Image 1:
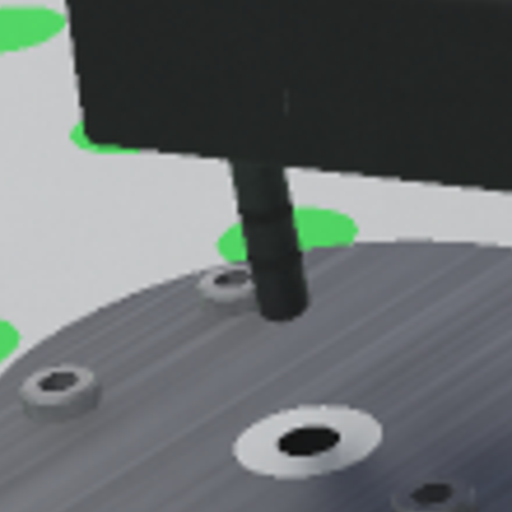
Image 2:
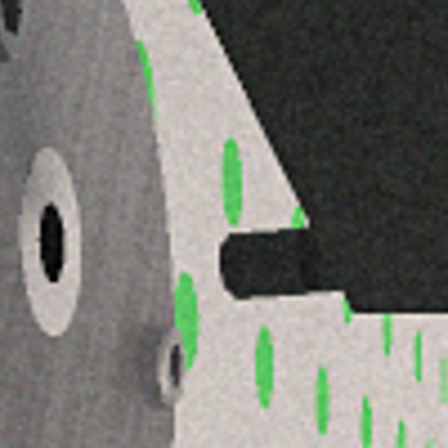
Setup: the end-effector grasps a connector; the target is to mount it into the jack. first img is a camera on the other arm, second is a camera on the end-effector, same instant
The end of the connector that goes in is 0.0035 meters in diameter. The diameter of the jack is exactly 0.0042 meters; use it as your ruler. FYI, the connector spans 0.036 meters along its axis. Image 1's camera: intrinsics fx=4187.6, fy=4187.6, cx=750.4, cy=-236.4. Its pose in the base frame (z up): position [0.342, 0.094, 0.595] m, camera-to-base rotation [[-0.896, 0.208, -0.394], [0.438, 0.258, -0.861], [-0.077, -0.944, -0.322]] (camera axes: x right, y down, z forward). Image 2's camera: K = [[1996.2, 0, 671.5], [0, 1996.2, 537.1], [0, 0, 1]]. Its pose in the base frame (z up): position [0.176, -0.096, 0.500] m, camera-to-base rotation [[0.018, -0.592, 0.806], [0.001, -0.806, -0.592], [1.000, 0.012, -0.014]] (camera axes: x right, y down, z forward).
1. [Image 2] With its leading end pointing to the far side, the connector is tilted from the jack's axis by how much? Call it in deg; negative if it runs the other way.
-2.2

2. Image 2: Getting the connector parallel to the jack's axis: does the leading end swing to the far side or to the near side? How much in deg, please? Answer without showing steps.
far side, 2.2°

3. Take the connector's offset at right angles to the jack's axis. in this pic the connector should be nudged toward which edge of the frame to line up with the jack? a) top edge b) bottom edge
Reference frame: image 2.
a

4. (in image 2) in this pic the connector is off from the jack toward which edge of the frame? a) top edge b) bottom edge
b

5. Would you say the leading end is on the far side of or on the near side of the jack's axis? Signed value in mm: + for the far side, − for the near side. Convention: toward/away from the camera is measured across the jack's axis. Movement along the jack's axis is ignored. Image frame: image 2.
+0.7

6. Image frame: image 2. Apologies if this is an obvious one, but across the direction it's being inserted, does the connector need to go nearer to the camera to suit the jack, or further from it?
nearer

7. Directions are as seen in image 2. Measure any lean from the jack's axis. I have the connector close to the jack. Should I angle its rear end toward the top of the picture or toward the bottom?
Bottom

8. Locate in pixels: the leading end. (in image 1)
(285, 312)

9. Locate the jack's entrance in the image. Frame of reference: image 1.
(308, 441)

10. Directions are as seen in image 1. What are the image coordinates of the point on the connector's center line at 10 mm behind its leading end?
(260, 181)

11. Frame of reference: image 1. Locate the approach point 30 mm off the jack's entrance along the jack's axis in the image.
(255, 22)

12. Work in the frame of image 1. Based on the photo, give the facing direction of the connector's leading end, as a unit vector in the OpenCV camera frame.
[0.12, 0.91, 0.41]

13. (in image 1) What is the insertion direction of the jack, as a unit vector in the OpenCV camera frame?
[0.08, 0.94, 0.32]

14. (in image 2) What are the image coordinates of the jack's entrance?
(51, 242)

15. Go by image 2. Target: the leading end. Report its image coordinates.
(224, 267)

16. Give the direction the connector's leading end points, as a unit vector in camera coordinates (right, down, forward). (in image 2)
[-1.00, 0.09, -0.01]

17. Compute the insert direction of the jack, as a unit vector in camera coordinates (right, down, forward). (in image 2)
[-1.00, -0.01, 0.01]

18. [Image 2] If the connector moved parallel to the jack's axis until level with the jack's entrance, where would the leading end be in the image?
(56, 266)

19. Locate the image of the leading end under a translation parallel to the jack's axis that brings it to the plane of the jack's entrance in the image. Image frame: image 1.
(300, 433)
